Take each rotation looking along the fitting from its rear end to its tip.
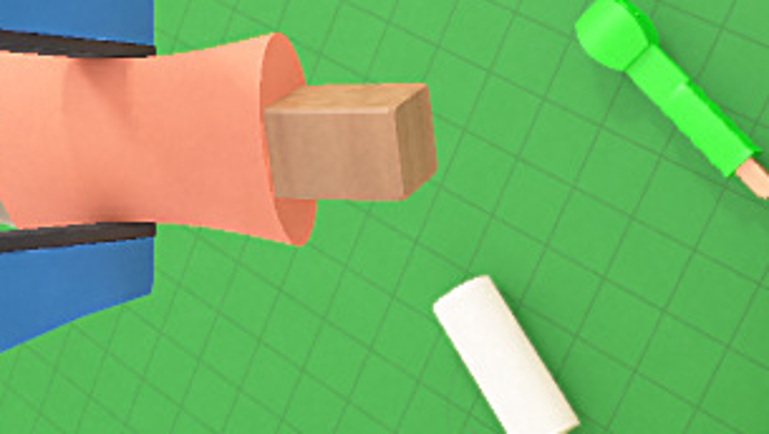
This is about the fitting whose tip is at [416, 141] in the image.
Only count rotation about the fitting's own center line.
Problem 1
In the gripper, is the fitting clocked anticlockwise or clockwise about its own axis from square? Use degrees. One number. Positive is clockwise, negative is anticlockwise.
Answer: +17
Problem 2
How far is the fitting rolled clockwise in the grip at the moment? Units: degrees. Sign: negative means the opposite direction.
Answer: +17
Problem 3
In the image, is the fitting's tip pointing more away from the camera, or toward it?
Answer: toward
